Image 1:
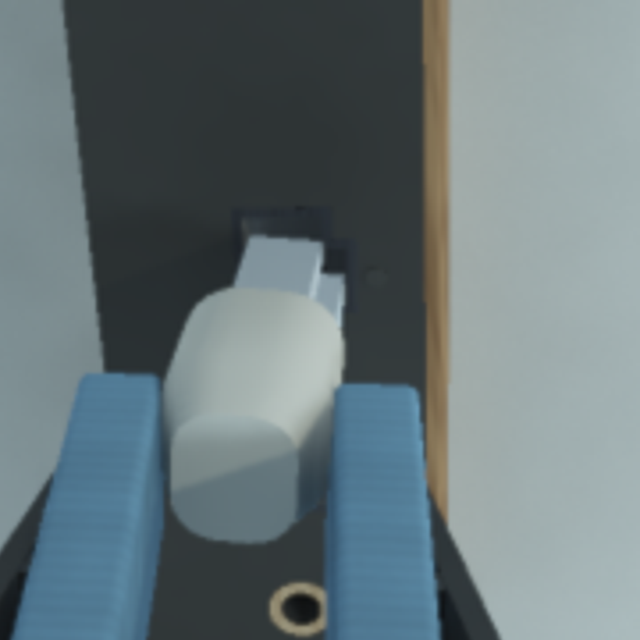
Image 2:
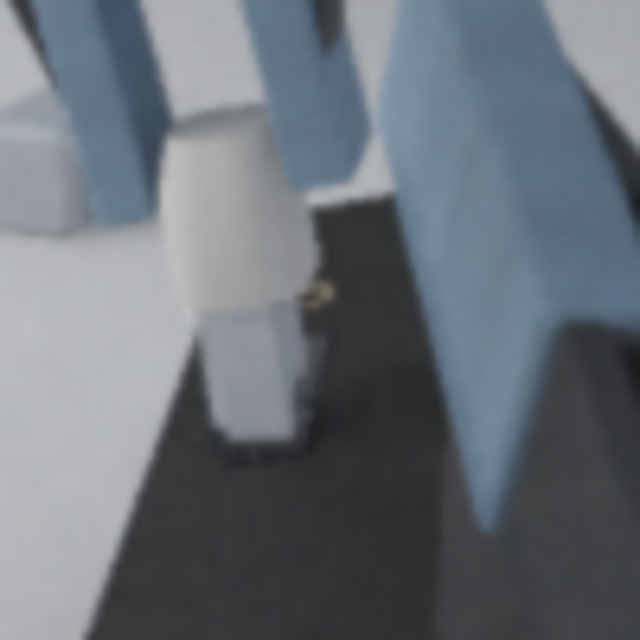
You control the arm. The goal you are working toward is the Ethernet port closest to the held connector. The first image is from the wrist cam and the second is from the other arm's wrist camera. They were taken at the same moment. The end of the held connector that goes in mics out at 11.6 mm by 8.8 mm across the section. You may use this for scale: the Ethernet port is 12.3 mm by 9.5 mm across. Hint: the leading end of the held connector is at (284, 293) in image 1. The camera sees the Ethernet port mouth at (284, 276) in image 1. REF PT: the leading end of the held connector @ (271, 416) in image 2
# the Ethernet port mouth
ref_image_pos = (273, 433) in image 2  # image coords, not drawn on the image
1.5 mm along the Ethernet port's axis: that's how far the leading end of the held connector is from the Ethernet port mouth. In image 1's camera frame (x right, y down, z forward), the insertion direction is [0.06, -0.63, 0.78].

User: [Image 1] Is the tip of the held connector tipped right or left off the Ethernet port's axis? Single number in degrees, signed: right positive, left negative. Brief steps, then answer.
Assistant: Tip at (284, 293)
30 mm back along its center line: (238, 461)
If it were straight, that would be at (262, 461)
The difference has a component of 23.8 px left
At about 12.83 px/mm, that's 23.8 / 12.83 = 1.9 mm
Its rear end leans asin(1.9 / 30) = 4° that way, so its tip points right
Answer: 4
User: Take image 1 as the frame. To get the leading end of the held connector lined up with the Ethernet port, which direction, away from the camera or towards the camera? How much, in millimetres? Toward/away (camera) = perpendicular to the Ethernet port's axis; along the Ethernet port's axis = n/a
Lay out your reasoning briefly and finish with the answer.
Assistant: Image 1: tip at (284, 293), Ethernet port at (284, 276)
Image 2: tip at (271, 416), Ethernet port at (273, 433)
Let g be the gap along the axis, d the offset away from image 1's camera, and s the offset to the right in image 1
s ≈ 0.2 mm
In image 1 it looks 1.6 mm out along the axis: 0.43 g + 0.9 d = 1.6
In image 2 it looks 1.8 mm out along the axis: 0.92 g + 0.37 d + 0.14 s = 1.8
Solving: g = 1.5 mm, d = 1.1 mm
Answer: 1.1 mm towards
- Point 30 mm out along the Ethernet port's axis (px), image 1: (263, 439)
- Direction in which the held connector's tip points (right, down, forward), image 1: [0.12, -0.63, 0.77]
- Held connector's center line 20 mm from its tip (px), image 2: (241, 240)
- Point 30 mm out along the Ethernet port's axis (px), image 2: (209, 167)
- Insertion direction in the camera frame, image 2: [0.26, 0.92, 0.28]
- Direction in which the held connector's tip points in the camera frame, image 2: [0.21, 0.93, 0.30]
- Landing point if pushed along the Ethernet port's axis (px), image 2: (274, 429)
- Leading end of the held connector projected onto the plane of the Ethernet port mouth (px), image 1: (285, 287)
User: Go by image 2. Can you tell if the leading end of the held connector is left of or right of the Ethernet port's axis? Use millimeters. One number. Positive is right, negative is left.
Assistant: 0.2
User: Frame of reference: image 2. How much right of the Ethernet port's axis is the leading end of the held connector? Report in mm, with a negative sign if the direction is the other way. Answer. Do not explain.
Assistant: 0.2
